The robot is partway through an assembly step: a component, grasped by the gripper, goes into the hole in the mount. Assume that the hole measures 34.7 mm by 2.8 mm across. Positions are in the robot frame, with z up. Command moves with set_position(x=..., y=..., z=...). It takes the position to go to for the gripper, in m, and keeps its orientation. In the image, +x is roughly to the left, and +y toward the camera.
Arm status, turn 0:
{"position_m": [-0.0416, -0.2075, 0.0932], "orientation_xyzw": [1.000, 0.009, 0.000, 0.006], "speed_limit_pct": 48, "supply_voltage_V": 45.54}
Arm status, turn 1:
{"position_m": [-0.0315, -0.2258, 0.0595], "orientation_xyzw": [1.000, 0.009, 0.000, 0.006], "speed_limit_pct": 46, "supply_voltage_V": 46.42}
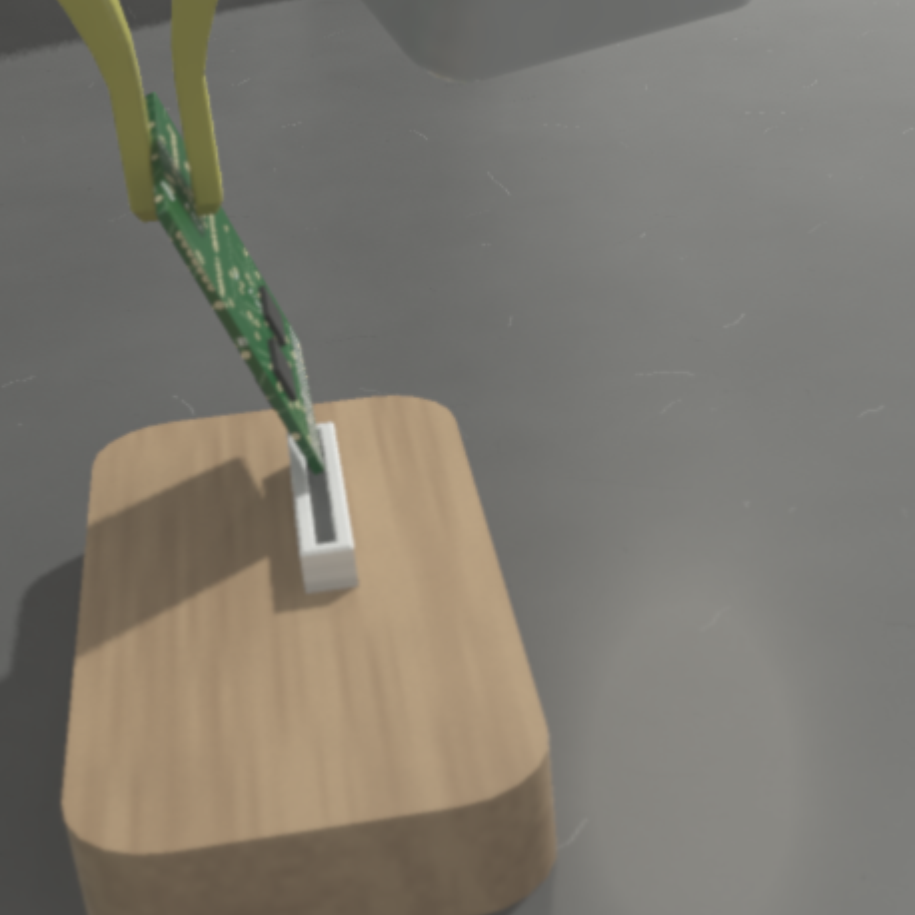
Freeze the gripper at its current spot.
set_position(x=-0.0315, y=-0.2258, z=0.0595)
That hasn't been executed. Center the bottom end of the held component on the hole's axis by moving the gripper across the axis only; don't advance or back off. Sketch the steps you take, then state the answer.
Now at [-0.0315, -0.2258, 0.0595]
Move by [-0.0003, 0.0163, 0.0000]
x: -0.0315 - 0.0003 = -0.0318
y: -0.2258 + 0.0163 = -0.2095
z: 0.0595 + 0.0000 = 0.0595
So: set_position(x=-0.0318, y=-0.2095, z=0.0595)
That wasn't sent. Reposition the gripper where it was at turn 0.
set_position(x=-0.0416, y=-0.2075, z=0.0932)
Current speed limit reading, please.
46%
